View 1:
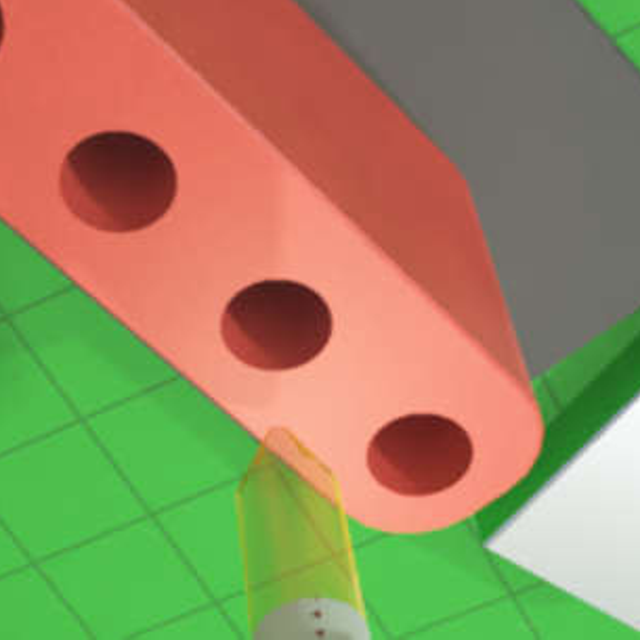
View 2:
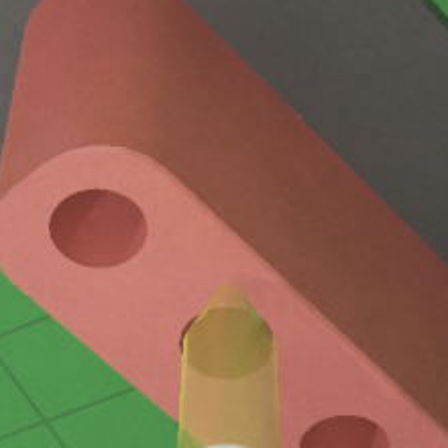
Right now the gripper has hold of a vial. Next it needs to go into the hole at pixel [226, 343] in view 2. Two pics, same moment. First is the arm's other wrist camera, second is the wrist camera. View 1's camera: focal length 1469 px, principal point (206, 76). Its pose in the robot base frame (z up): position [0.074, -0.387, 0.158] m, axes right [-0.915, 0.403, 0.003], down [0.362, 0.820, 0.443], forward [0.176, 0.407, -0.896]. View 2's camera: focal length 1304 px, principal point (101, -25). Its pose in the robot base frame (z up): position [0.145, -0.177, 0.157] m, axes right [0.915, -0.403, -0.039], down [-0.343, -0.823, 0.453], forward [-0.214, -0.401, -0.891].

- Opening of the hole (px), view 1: (276, 325)
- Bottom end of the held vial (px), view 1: (278, 435)
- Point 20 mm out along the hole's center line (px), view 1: (285, 445)
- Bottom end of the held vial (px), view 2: (229, 291)
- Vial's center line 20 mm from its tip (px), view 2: (228, 411)
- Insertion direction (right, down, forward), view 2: [0.04, -0.45, 0.89]
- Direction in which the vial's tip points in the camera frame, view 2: [0.09, -0.46, 0.88]
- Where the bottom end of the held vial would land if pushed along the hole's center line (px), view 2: (228, 271)
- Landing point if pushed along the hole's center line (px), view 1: (277, 413)
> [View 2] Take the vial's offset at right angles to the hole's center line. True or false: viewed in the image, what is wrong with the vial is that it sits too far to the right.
True
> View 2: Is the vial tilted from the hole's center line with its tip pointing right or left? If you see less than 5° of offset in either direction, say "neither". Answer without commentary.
neither
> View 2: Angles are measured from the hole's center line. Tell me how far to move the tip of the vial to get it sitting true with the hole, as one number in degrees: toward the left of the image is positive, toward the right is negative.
3°
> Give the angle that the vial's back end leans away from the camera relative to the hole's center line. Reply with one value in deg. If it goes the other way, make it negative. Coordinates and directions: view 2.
1
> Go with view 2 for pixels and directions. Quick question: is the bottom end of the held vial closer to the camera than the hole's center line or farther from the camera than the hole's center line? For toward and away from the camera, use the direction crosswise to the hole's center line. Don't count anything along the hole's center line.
Closer
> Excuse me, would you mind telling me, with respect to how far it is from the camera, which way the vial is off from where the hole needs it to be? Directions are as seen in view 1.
Too far from the camera
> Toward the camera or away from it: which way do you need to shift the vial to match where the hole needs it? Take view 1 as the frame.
Toward
